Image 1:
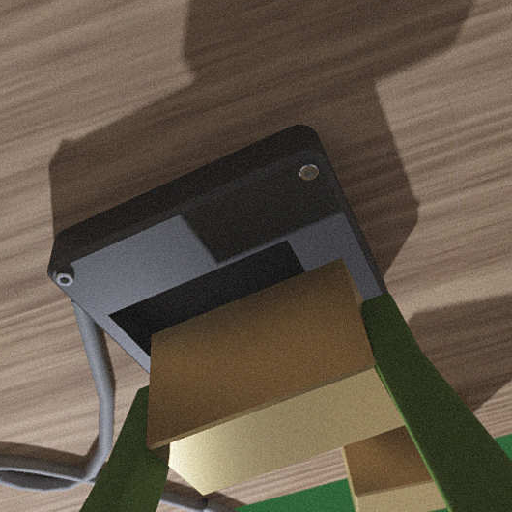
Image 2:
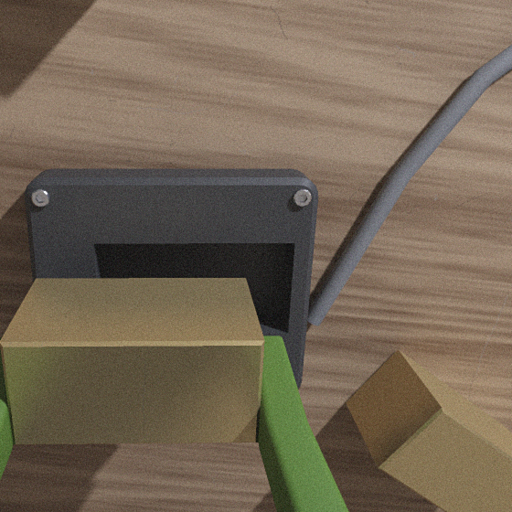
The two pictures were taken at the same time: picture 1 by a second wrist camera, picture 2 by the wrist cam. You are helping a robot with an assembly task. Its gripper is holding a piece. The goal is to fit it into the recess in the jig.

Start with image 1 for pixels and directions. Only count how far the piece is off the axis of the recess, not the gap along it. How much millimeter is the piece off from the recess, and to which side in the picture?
13 mm to the right

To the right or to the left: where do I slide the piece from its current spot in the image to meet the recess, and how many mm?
To the left, 13 mm

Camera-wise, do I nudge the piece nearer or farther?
farther

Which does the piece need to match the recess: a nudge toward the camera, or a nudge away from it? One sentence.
It needs a nudge away from the camera.
